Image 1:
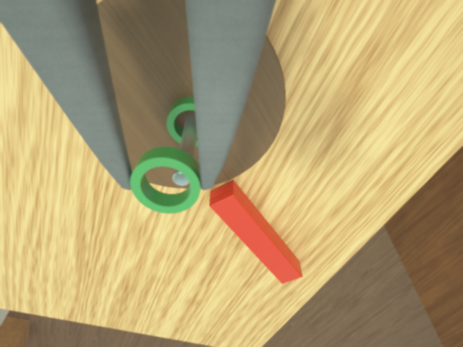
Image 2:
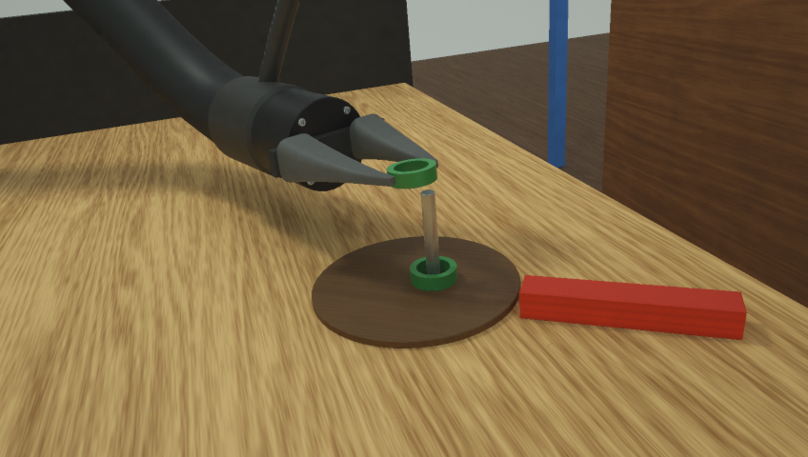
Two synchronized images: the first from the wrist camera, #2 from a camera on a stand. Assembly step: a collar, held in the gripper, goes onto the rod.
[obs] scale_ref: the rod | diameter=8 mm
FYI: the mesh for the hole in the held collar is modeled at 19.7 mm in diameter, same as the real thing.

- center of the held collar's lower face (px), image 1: (169, 175)
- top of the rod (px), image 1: (181, 179)
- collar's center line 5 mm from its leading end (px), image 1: (167, 182)
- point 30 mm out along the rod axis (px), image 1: (171, 230)
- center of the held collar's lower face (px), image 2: (413, 180)
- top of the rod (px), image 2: (427, 191)
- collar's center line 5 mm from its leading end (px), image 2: (412, 172)
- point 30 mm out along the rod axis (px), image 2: (423, 139)
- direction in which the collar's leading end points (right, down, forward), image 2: [0.14, 0.92, 0.37]
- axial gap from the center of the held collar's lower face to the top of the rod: 5.9 mm
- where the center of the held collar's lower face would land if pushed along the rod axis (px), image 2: (414, 190)
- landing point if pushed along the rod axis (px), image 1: (171, 166)
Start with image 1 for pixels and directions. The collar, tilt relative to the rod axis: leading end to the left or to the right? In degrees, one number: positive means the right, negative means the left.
2
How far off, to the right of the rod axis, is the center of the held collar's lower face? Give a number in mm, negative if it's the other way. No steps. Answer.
-5.5
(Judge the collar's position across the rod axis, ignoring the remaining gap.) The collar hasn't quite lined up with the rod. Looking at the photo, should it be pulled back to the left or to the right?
It should be pulled back to the right.
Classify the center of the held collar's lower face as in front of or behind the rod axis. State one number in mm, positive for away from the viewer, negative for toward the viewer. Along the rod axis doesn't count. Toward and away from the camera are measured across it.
-6.1
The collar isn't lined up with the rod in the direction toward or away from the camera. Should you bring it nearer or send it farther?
Farther
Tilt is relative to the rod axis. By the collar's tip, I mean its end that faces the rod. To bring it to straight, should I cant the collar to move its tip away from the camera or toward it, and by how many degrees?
Tip toward the camera, 4°
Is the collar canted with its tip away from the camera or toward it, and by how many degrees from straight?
Tip away from the camera, 4°
